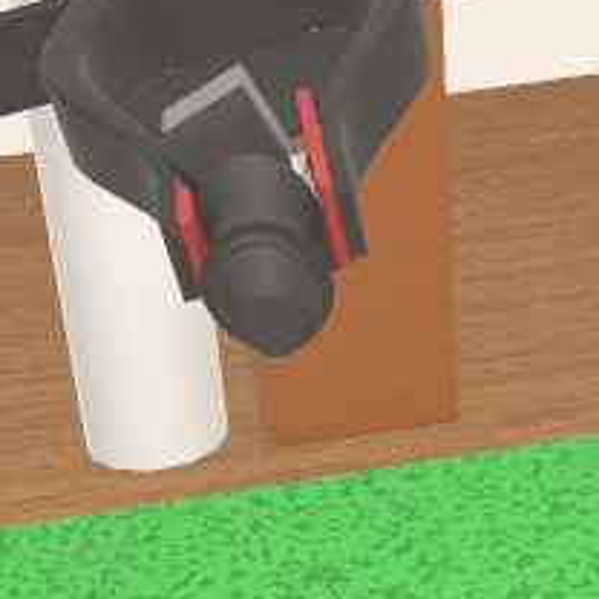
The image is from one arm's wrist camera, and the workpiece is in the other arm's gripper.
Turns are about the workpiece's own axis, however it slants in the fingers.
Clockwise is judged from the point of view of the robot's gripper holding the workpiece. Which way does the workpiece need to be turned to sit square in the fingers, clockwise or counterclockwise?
Counterclockwise
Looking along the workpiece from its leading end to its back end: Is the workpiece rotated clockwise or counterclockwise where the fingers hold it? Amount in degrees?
Counterclockwise, 17 degrees
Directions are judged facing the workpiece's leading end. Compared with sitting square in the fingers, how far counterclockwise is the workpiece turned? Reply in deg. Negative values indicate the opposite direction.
17
